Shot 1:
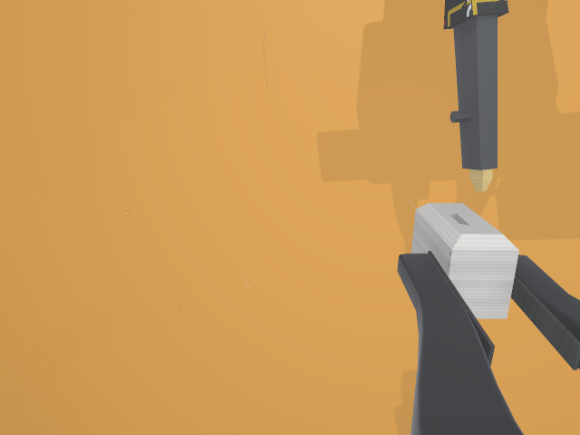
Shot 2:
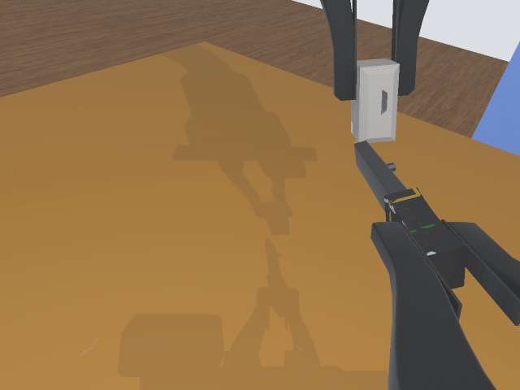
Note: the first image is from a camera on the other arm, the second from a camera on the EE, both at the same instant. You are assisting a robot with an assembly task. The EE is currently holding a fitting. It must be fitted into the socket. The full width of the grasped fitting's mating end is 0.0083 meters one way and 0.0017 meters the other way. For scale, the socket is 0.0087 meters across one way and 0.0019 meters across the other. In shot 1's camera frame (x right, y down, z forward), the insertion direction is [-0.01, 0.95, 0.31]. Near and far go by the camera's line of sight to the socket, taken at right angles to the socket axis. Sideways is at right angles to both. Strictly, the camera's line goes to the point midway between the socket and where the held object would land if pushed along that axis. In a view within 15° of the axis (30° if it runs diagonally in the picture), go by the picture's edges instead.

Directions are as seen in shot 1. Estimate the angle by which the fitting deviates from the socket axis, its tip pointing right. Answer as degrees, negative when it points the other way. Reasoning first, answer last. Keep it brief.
Tip at (479, 191)
30 mm back along its center line: (475, 63)
If it were straight, that would be at (498, 60)
The difference has a component of 22.6 px left
At about 4.74 px/mm, that's 22.6 / 4.74 = 4.8 mm
Its back end leans asin(4.8 / 30) = 9° that way, so its tip points right
=> 9
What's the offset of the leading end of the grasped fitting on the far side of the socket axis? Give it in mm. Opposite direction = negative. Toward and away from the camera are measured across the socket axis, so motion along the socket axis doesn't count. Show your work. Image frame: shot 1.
Shot 1: tip at (479, 191), socket at (458, 219)
Shot 2: tip at (356, 145), socket at (384, 102)
Let g be the gap along the axis, d the offset away from shot 1's camera, and s the offset to the right in shot 1
s ≈ 3.7 mm
In shot 1 it looks 7.4 mm out along the axis: 0.96 g + 0.29 d - 0.01 s = 7.4
In shot 2 it looks 16.9 mm across the axis (down is positive): 0.94 d + 0.34 s = 16.9
Solving: g = 2.7 mm, d = 16.6 mm
=> 16.6
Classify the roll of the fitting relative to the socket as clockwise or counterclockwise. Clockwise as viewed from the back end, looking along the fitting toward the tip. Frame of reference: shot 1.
Counterclockwise
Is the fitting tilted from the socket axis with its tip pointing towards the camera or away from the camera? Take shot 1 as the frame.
Towards
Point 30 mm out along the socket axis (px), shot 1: (477, 73)
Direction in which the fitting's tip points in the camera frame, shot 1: [0.10, 0.98, 0.17]
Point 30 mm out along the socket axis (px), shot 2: (413, 127)
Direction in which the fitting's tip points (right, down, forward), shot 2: [-0.12, -0.54, 0.83]
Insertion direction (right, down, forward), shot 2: [0.01, -0.43, 0.90]
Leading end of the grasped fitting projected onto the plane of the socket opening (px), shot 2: (354, 143)
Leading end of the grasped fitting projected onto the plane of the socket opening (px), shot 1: (478, 201)
